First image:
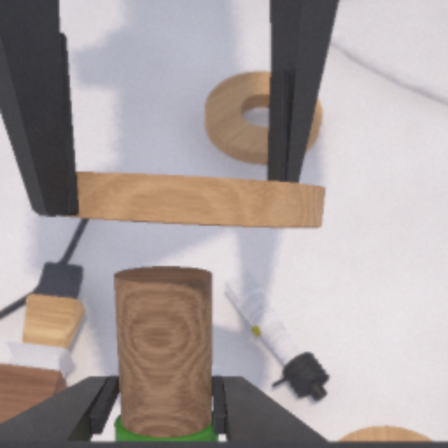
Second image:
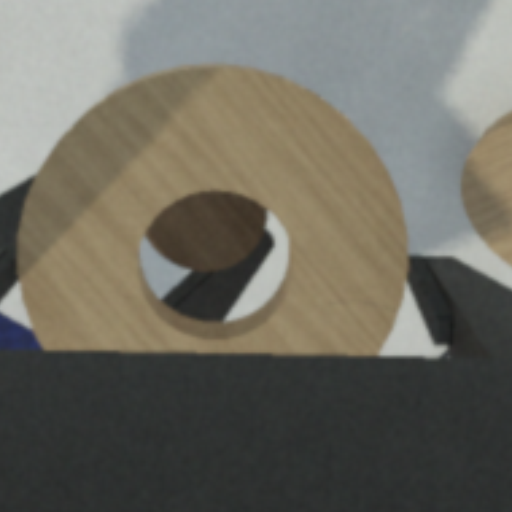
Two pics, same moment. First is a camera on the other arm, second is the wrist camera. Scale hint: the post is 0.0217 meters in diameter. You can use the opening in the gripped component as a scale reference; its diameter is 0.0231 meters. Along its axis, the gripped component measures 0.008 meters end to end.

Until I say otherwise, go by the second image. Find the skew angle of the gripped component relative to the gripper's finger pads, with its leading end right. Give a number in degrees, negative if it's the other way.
-5
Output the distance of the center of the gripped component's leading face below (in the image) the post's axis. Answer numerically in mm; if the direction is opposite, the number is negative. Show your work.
Leading end at [214, 252], post at [203, 209]
Gap along the axis ≈ 11.5 mm
Pushed straight on, it lands at [219, 233]
Its miss has a component of 24.0 px toward the bottom of the picture
Scale that way ≈ 5.84 px/mm
Offset = 24.0 / 5.84 = 4.1 mm
So: 4.1
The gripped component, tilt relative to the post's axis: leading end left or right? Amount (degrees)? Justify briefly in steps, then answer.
Leading end at [214, 252]
10 mm back along its center line: [216, 271]
If it were straight, that would be at [210, 271]
The difference has a component of 5.5 px right
At about 6.87 px/mm, that's 5.5 / 6.87 = 0.8 mm
Its tail end leans asin(0.8 / 10) = 5° that way, so its leading end points left
So: Left, 5°
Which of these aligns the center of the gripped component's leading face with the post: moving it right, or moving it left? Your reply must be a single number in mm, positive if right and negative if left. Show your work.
Leading end at [214, 252], post at [203, 209]
Gap along the axis ≈ 11.5 mm
Pushed straight on, it lands at [219, 233]
Its miss has a component of 15.7 px right
Scale that way ≈ 6.0 px/mm
Offset = 15.7 / 6.0 = 2.6 mm
So: -2.6
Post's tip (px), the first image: [163, 273]
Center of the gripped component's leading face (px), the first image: [184, 220]
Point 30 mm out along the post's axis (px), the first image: [159, 125]
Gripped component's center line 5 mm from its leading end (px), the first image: [185, 195]
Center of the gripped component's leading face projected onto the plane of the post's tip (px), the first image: [184, 274]
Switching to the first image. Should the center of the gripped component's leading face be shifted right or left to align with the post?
Left
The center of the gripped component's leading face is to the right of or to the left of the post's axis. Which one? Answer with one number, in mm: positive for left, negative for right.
-4.8
